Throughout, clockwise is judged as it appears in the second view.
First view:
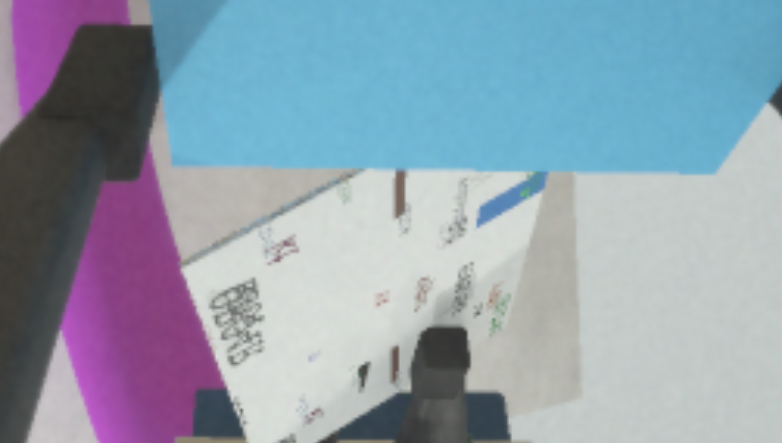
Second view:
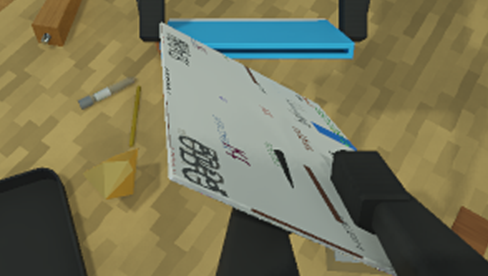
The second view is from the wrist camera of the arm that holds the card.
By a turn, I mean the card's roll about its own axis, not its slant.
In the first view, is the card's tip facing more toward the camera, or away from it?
Toward
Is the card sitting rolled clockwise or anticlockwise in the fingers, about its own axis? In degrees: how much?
29° clockwise
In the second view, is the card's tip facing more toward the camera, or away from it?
Away
